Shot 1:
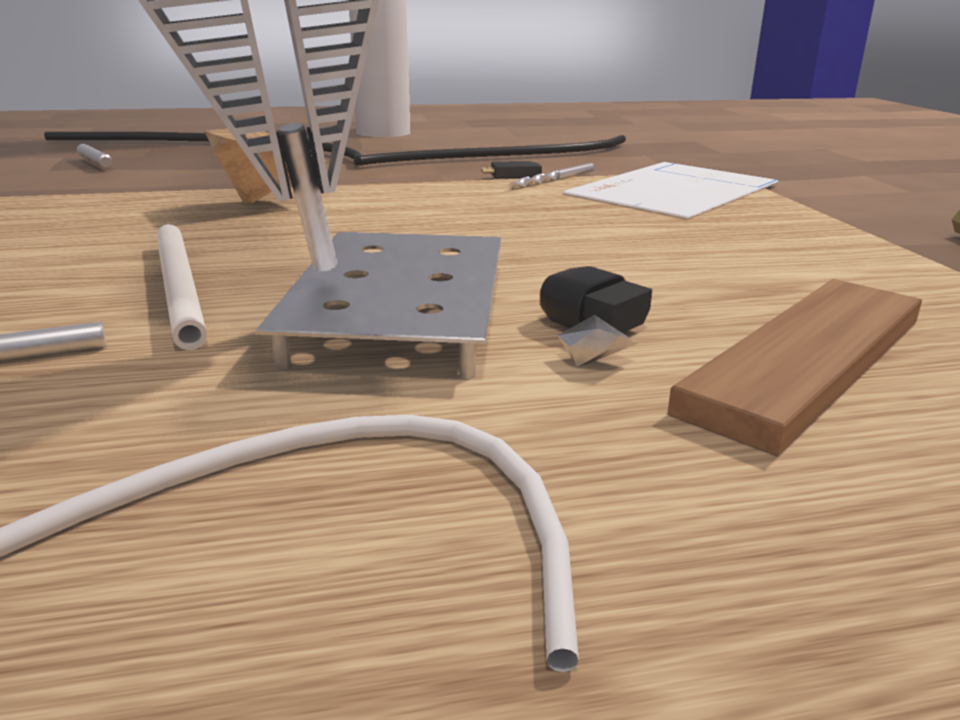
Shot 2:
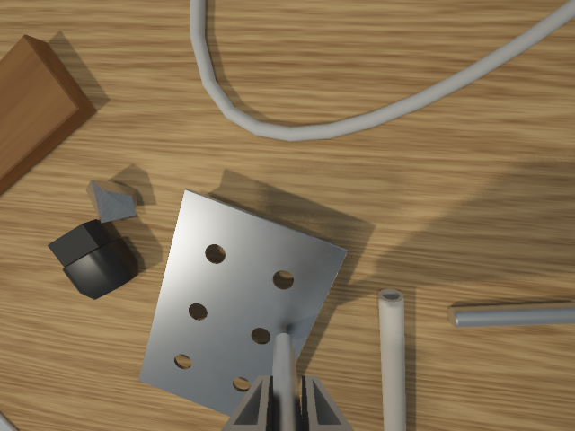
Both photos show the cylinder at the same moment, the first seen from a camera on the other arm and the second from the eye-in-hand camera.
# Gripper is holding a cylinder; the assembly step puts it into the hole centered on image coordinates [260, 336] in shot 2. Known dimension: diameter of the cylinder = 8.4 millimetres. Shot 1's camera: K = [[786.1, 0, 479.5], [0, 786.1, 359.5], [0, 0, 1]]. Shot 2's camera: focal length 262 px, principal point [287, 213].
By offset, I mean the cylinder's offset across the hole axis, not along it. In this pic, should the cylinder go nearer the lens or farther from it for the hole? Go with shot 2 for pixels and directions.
Farther

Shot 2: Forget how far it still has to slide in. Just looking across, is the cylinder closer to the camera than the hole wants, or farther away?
closer

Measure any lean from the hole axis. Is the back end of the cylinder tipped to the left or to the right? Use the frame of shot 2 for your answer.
right

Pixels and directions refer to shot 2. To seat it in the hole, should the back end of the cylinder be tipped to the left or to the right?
left

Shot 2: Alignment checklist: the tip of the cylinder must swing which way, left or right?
right

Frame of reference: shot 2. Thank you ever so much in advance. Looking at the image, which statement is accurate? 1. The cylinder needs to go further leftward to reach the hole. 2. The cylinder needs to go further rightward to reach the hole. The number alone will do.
1

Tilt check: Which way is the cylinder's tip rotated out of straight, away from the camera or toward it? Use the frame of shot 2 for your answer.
The tip is rotated 9.6° away from the camera.
